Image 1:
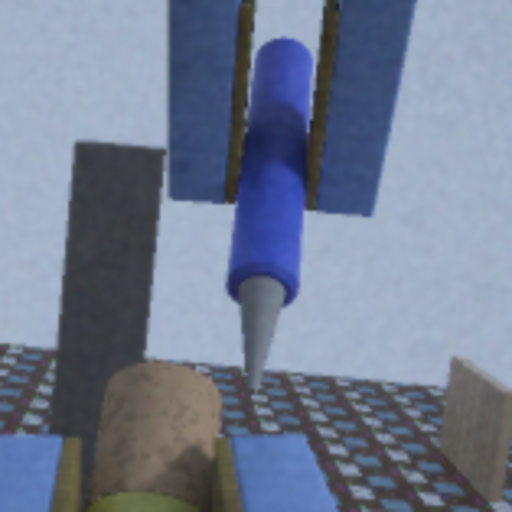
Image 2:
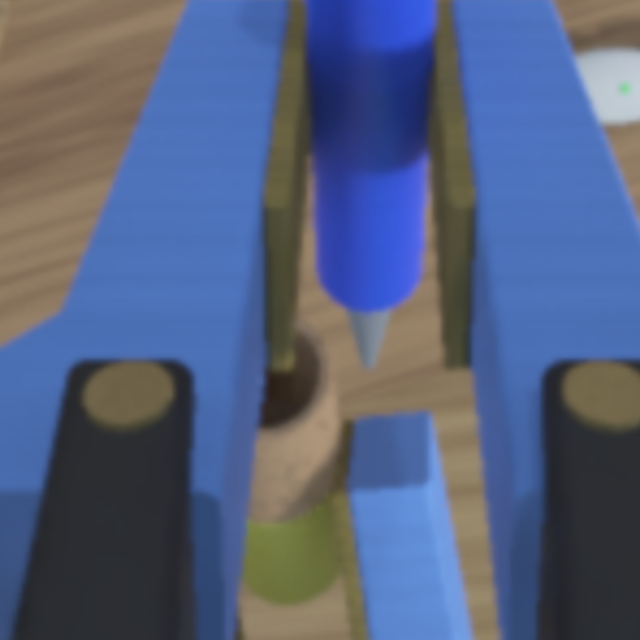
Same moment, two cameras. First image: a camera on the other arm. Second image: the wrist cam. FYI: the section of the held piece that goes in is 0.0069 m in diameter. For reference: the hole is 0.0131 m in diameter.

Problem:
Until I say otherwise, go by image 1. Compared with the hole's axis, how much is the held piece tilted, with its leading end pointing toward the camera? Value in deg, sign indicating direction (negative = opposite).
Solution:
0
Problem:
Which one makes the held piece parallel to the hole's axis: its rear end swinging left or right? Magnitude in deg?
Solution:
2° left
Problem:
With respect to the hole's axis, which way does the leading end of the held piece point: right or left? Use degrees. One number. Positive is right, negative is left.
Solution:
-2
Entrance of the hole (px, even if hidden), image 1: (163, 395)
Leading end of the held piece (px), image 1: (252, 392)
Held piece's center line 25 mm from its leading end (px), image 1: (264, 261)
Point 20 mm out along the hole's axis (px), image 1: (176, 287)
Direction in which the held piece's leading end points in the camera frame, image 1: [-0.15, 0.74, -0.66]
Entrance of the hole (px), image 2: (263, 373)
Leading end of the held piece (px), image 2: (368, 363)
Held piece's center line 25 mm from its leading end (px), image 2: (369, 233)
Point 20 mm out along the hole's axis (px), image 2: (246, 274)
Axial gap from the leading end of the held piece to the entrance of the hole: 1.7 mm
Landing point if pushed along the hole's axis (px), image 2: (368, 371)
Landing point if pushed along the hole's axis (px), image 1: (251, 402)
